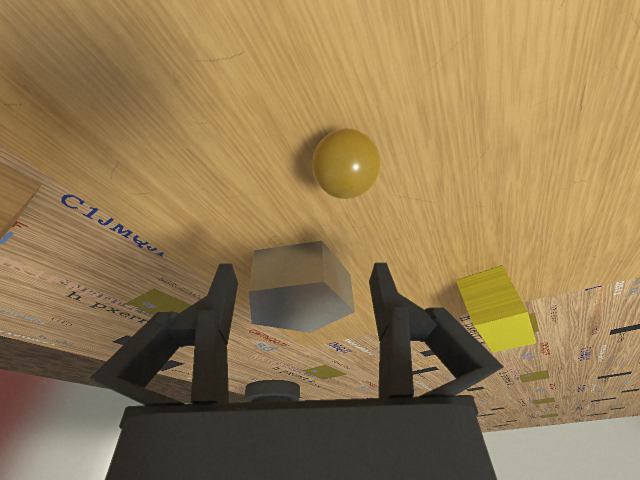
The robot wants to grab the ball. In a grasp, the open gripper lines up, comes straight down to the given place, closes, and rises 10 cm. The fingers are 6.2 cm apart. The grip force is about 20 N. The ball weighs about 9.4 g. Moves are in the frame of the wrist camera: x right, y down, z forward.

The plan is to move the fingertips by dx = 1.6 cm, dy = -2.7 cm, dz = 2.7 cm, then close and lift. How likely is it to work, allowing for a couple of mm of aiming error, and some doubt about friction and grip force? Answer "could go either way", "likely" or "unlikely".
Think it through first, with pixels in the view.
Open fingertips: (278, 219) and (391, 219)
Their height above the table: 1.7 cm
Way in: clear.
Between the pads: nothing. They close 1.1 cm to the side of it.
Answer: unlikely

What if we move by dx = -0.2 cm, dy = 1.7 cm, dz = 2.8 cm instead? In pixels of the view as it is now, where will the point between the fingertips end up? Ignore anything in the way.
(303, 299)

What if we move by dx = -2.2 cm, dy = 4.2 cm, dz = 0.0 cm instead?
(255, 364)

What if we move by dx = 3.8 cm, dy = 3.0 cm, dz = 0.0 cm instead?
(386, 338)
